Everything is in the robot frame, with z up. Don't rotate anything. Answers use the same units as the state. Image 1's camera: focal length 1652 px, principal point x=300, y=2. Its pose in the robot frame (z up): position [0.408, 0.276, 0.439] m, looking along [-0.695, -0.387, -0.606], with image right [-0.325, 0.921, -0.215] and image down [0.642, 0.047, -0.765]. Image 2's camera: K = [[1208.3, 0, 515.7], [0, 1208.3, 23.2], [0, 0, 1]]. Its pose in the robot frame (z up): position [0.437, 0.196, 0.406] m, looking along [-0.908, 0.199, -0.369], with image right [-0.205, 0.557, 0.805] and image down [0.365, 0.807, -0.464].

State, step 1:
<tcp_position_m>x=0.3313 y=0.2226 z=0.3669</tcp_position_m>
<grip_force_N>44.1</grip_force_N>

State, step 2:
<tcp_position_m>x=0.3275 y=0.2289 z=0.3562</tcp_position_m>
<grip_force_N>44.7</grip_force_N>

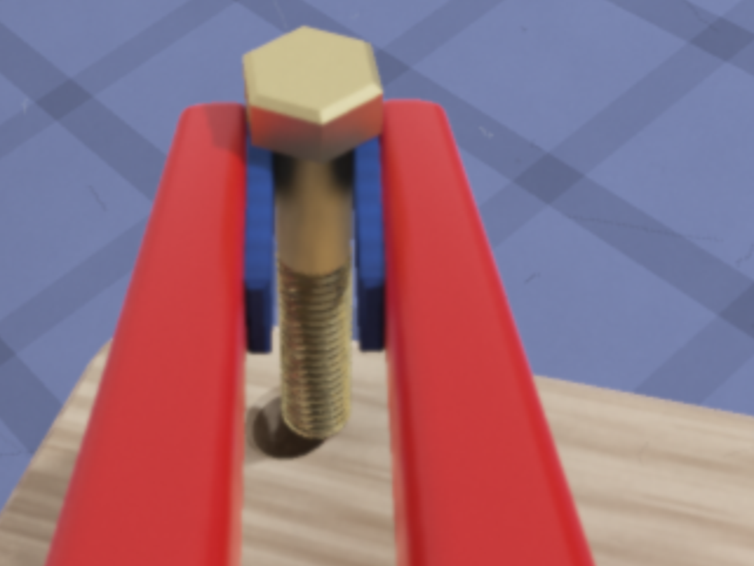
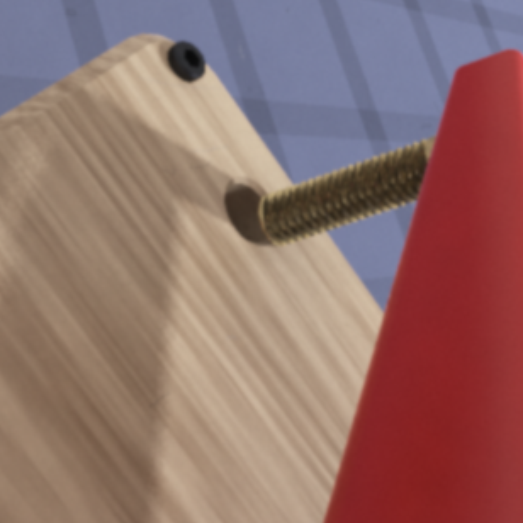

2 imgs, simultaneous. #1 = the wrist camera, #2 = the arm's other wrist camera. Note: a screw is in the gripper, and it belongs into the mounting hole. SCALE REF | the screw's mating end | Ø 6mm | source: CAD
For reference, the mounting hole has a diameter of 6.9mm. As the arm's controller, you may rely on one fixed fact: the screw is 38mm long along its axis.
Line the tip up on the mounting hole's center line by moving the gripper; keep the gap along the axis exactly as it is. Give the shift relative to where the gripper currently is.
x=0.0009 y=-0.0023 z=0.0000

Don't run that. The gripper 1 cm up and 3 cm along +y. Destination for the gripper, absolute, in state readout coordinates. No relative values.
x=0.3275 y=0.2589 z=0.3662

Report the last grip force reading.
44.7 N
